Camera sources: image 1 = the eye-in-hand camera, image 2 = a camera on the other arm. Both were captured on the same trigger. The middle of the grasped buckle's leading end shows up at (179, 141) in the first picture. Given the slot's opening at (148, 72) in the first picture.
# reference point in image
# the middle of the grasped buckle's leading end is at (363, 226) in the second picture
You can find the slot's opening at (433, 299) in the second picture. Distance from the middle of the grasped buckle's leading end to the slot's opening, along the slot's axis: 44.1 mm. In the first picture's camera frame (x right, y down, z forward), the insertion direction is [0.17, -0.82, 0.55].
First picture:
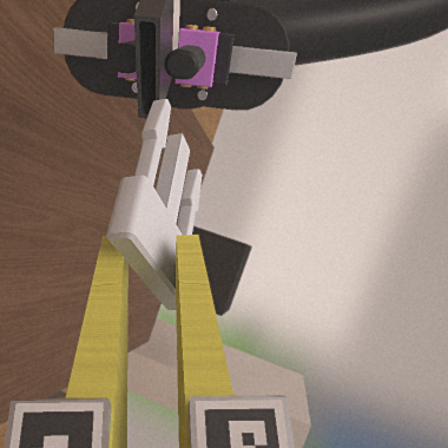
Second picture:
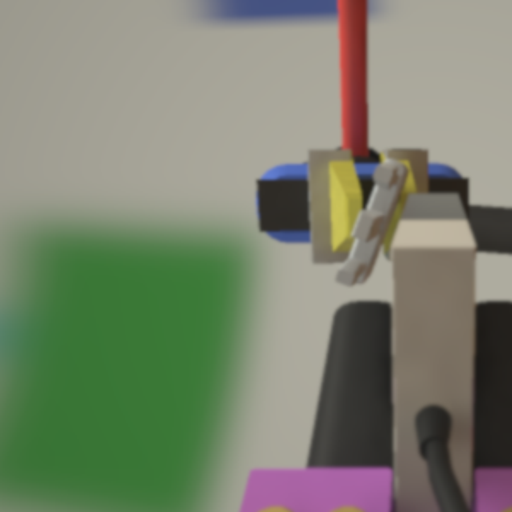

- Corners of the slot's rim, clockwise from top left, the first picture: (139, 20), (155, 22), (155, 116), (142, 114)
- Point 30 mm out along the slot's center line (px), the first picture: (131, 123)
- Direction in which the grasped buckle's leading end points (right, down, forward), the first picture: [0.17, -0.88, 0.44]
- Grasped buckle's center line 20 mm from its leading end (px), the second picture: (371, 223)
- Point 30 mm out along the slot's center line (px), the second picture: (433, 264)
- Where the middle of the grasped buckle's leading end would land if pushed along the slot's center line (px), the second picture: (337, 265)
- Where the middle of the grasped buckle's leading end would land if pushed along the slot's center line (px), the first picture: (198, 60)
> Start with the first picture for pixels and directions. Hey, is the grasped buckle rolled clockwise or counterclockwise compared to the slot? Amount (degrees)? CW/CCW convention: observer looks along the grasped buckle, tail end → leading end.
21 deg counterclockwise
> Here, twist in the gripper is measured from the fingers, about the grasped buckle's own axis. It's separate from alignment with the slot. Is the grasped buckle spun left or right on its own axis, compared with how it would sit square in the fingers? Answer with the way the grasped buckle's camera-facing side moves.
Left
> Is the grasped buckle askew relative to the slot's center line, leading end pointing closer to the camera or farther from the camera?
Closer
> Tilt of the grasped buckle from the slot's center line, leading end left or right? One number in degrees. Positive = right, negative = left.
-2
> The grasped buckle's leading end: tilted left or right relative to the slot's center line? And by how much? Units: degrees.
2 deg left
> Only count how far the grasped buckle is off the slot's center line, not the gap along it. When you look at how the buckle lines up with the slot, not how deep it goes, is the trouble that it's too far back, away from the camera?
No
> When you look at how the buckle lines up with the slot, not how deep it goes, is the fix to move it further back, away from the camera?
Yes
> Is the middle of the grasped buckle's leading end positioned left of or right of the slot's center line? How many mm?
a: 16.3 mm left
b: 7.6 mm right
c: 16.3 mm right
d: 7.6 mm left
c
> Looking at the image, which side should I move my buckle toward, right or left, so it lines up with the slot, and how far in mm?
Left, 16.3 mm
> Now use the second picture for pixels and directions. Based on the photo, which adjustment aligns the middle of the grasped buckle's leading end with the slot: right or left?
Right
